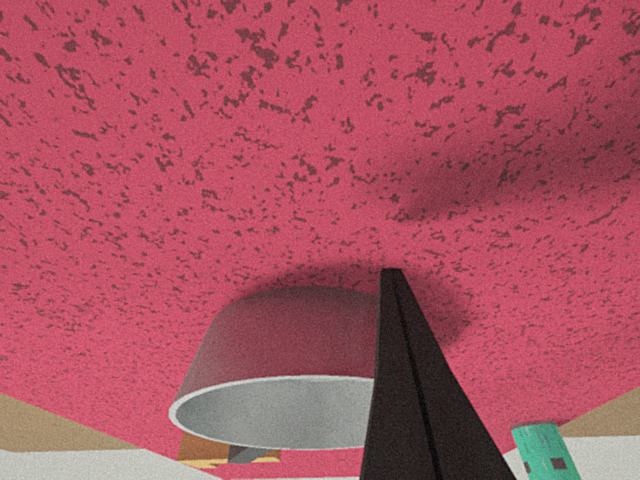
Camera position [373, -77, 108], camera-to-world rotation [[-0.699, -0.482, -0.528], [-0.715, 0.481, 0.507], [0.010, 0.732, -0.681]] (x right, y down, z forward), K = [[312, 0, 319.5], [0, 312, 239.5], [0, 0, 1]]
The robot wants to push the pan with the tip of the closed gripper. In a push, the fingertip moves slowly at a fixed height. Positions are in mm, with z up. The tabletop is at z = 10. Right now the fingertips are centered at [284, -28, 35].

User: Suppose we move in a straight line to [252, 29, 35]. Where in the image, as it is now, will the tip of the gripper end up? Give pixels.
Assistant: [335, 344]

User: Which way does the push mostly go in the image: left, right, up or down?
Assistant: down

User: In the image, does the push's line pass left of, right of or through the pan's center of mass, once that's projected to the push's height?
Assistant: Through it

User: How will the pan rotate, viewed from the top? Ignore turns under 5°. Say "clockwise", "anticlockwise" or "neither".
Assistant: neither
